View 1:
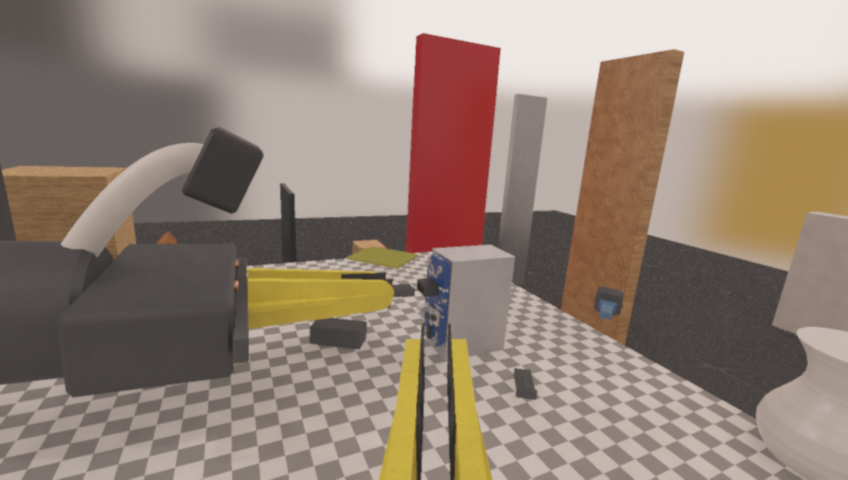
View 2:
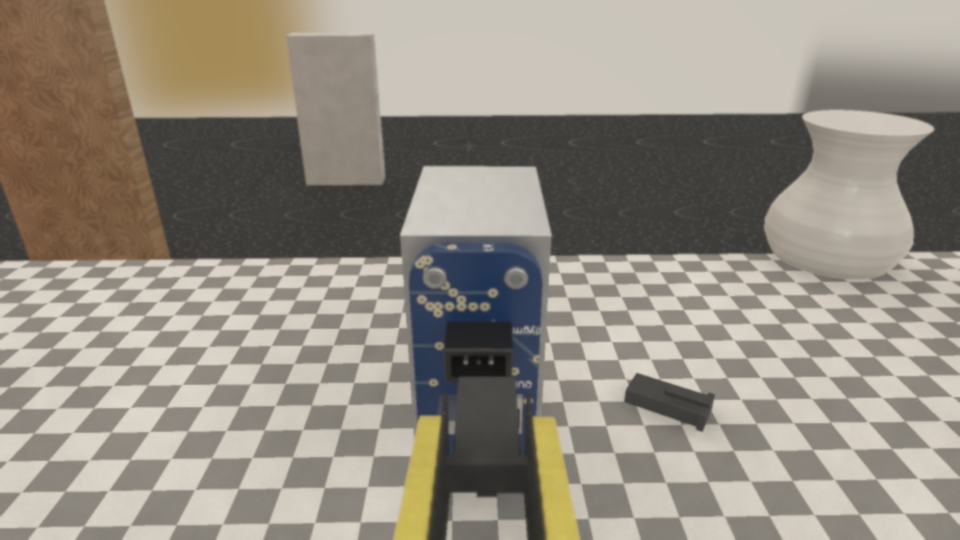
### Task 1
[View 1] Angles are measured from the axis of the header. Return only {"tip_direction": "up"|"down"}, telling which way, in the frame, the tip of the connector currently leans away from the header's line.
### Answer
{"tip_direction": "down"}
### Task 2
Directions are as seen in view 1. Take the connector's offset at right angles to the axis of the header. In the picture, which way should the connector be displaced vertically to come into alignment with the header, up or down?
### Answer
Up
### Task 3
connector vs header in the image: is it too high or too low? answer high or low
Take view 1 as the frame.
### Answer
low
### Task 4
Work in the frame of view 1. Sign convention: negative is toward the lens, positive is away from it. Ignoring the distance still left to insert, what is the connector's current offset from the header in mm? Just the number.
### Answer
-1.6
